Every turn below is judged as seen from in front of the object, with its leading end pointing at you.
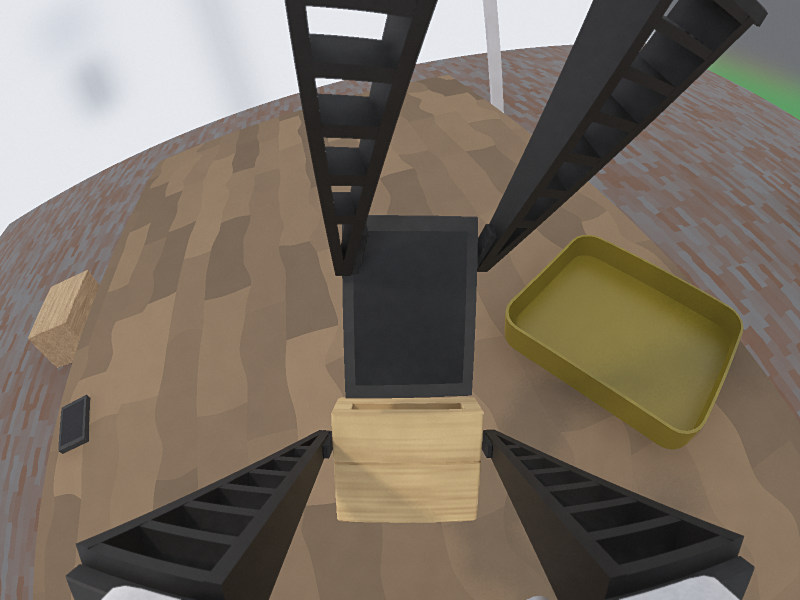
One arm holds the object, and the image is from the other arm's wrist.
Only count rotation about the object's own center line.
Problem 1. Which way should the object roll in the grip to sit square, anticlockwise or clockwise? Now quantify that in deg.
15° clockwise

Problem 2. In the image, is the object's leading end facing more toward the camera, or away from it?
Away

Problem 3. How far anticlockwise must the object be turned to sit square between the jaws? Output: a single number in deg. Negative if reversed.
-15
